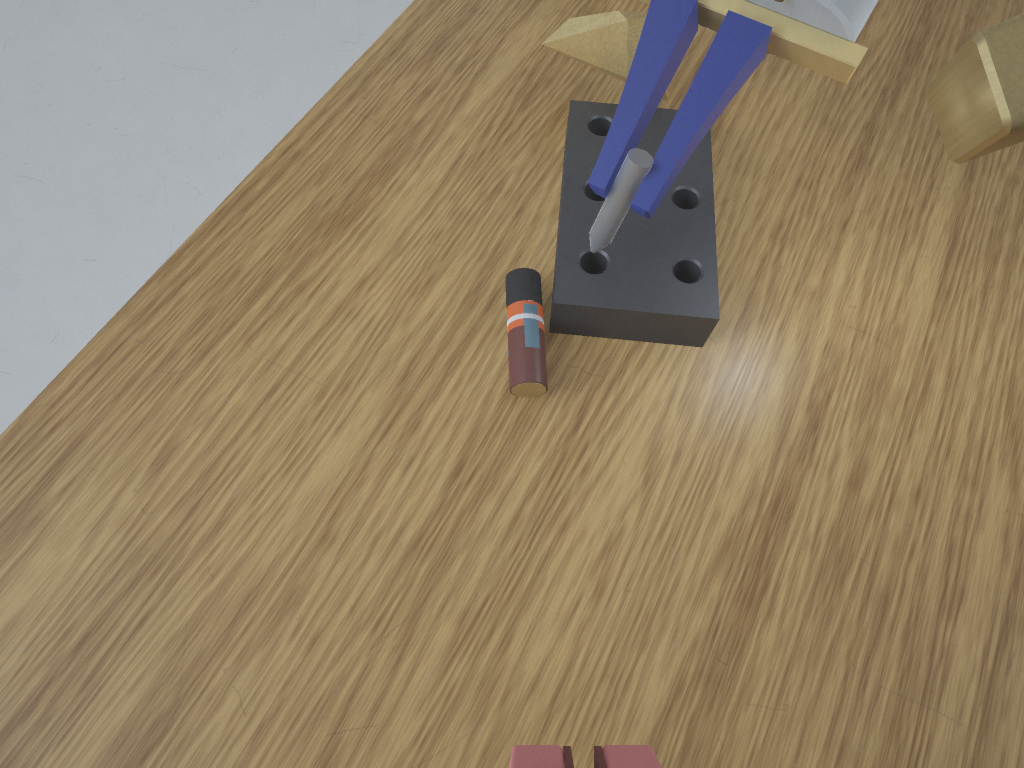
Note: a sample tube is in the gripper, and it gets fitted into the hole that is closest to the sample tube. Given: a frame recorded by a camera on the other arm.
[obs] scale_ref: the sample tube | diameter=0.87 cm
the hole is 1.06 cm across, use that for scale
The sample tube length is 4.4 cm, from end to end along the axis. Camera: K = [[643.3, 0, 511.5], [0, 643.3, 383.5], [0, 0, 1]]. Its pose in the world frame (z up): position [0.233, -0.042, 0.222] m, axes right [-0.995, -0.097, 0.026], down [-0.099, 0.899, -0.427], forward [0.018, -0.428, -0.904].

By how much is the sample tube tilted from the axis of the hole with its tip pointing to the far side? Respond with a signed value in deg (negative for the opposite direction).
-8.2
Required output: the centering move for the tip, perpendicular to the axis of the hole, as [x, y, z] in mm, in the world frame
[-1.1, 0.5, 0.0]
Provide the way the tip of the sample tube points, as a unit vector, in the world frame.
[0.20, 0.11, -0.97]
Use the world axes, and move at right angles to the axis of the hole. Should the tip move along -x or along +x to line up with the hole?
-x
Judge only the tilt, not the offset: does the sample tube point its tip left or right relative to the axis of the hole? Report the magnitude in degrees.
10.5 deg left
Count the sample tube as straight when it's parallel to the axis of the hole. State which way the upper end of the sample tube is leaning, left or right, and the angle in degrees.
Right, 10.5 degrees
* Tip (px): [593, 251]
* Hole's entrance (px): [594, 261]
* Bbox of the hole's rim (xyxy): [580, 249, 607, 272]
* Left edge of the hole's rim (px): [580, 258]
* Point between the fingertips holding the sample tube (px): [618, 203]
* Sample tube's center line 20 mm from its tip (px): [612, 212]
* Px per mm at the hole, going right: 2.6
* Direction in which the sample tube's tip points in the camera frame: [-0.24, 0.50, 0.84]
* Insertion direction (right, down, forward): [-0.03, 0.43, 0.90]
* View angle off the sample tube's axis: 46.9 deg
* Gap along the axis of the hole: 5 mm
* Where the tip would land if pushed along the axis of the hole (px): [591, 259]
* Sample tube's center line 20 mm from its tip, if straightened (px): [601, 215]
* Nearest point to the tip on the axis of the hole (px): [596, 252]
